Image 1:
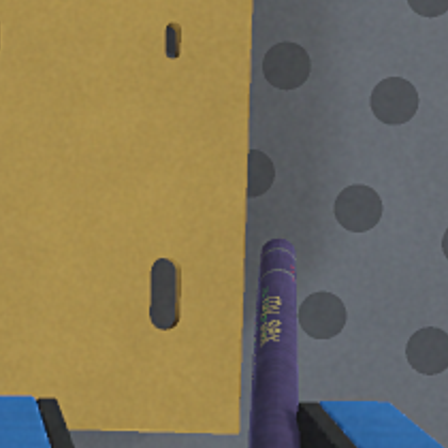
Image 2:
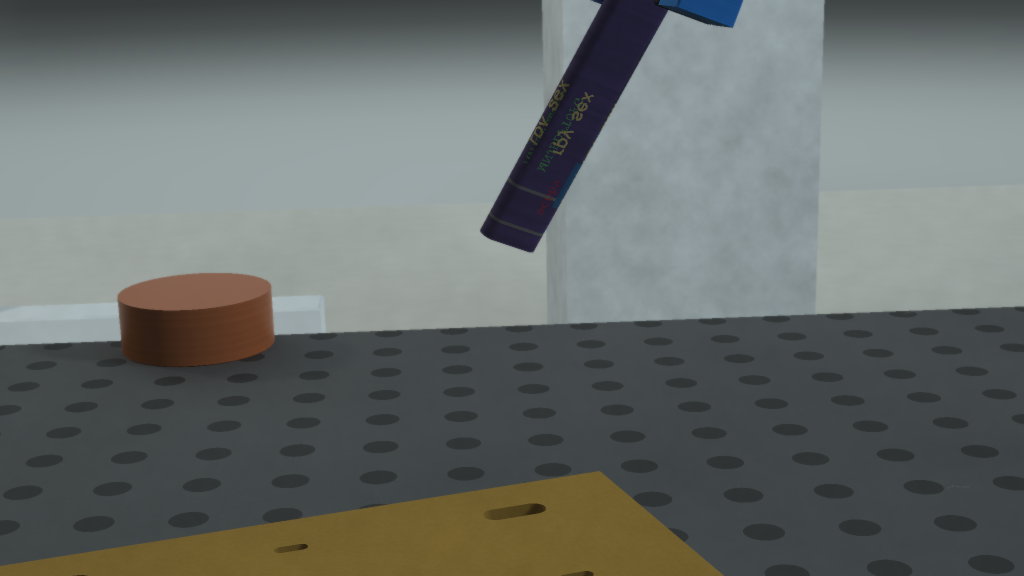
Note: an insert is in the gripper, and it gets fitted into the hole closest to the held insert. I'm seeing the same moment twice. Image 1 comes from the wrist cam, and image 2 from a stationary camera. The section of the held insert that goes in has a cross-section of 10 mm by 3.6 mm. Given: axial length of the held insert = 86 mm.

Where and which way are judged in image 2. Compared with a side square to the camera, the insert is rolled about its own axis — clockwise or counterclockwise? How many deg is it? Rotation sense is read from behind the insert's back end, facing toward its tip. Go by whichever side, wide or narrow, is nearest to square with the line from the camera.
Counterclockwise, 29°
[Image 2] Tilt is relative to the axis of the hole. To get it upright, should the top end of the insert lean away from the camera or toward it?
away
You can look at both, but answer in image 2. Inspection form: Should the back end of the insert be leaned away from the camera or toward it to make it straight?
The back end should be leaned 9° away from the camera.
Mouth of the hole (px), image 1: (165, 293)
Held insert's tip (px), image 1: (275, 281)
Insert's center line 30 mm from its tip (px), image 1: (273, 401)
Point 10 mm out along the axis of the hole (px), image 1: (183, 291)
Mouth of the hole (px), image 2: (514, 511)
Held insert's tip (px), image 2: (507, 240)
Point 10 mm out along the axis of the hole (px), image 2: (513, 455)
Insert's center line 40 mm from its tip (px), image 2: (627, 21)
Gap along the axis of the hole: 46.6 mm
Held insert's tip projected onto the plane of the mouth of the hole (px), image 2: (513, 511)
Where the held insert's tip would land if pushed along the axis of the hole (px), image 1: (167, 293)
